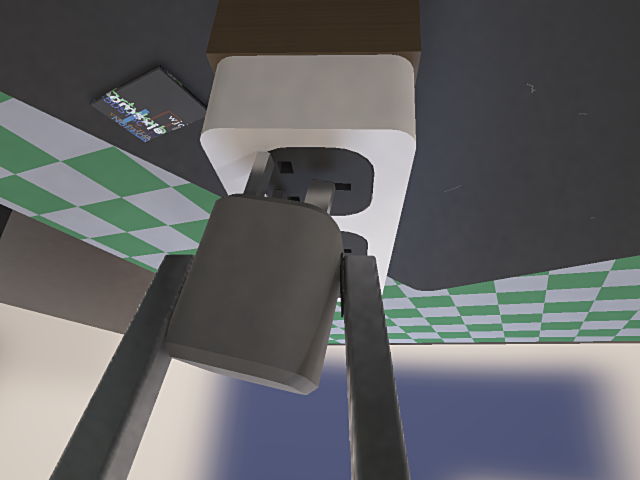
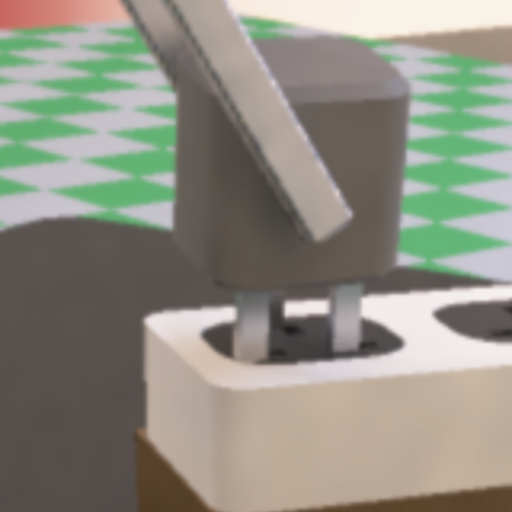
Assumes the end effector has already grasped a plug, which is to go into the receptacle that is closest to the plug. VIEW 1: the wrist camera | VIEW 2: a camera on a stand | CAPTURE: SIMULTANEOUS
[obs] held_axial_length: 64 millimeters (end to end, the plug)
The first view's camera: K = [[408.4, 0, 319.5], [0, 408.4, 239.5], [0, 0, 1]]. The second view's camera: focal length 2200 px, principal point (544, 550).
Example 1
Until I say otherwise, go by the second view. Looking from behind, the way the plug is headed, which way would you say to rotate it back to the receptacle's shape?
Clockwise.
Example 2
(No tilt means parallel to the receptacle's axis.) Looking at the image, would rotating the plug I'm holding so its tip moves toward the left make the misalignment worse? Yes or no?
Yes
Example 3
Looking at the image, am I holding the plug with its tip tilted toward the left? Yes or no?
Yes
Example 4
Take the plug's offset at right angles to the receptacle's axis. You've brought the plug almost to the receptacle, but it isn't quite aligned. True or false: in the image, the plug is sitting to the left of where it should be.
True
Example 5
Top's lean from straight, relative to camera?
9° toward the camera.
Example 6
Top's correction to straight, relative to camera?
9° away from the camera.
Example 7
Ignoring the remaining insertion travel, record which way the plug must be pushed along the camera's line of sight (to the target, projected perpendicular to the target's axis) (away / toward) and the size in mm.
Away, 6.5 mm
